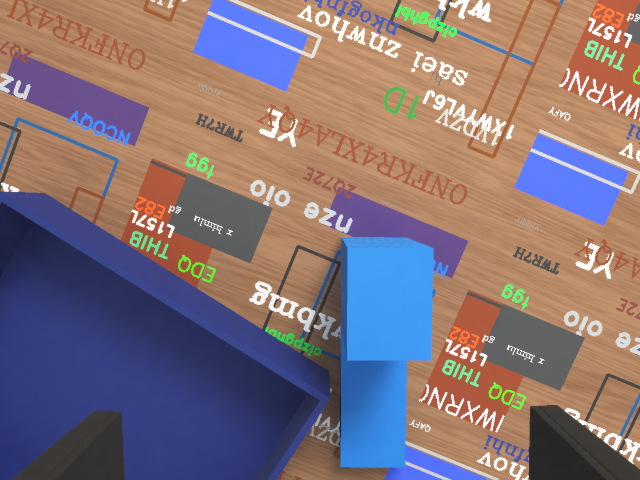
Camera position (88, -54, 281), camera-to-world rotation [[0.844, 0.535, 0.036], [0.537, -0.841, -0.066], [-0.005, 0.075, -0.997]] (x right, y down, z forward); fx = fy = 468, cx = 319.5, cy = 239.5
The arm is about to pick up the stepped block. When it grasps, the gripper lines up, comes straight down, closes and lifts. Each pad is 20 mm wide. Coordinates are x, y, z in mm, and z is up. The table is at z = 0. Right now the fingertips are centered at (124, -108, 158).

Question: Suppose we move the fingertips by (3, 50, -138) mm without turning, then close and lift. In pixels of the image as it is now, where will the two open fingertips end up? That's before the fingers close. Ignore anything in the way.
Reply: (279, 249) and (475, 246)

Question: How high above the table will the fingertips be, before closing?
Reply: 20 mm

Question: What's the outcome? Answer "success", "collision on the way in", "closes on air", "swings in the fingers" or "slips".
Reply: success

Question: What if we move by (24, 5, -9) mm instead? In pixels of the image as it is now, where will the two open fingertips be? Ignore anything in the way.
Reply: (214, 461) and (592, 457)

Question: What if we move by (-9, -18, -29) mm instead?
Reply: (110, 431) and (436, 427)

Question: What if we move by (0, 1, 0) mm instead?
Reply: (126, 442) and (531, 437)
